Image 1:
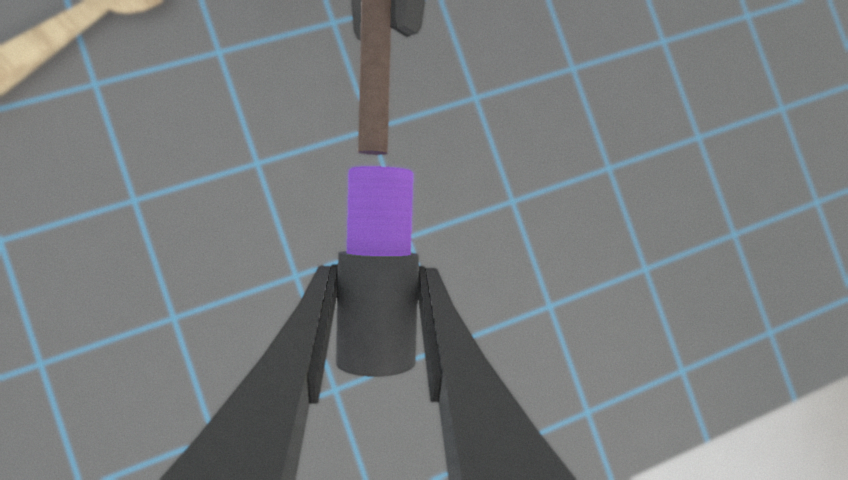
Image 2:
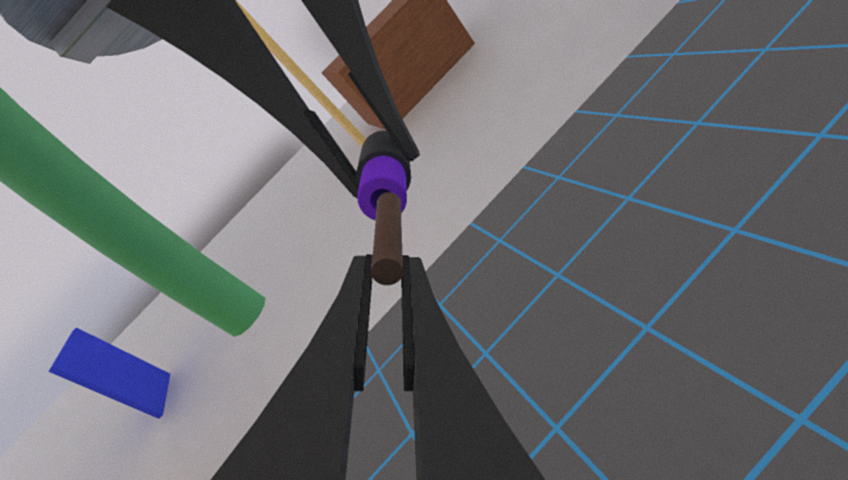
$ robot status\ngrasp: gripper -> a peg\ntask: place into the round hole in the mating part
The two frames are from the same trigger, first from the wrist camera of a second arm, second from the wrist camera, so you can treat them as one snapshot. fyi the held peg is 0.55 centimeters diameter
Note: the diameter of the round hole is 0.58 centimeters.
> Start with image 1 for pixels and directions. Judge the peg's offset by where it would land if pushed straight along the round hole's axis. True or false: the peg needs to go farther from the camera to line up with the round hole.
False
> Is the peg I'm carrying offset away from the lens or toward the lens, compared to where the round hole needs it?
It's offset away from the lens.
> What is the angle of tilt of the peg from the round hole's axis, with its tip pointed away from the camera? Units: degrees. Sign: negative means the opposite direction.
0
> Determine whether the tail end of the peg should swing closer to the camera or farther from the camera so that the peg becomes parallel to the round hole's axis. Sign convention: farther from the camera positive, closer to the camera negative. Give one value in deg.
0
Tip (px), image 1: [372, 153]
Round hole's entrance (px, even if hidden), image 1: [381, 169]
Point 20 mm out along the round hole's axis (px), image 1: [384, 57]
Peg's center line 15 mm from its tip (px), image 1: [375, 69]
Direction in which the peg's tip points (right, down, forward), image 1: [-0.03, 1.00, 0.05]
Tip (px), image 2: [389, 203]
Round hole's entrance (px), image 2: [382, 200]
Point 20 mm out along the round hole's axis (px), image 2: [379, 240]
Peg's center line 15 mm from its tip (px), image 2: [388, 233]
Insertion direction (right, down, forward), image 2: [-0.06, -0.48, 0.88]
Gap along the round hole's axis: 3.0 mm
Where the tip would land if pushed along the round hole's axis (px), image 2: [389, 198]
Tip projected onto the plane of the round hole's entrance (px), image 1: [372, 169]
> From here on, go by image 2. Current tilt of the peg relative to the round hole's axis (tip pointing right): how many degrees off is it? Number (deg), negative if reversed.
0
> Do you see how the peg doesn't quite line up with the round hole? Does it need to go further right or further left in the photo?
It needs to go further left.
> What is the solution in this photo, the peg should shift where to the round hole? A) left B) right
A
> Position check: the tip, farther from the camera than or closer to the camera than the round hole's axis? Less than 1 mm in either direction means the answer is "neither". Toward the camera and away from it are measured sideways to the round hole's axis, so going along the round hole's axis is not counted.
neither
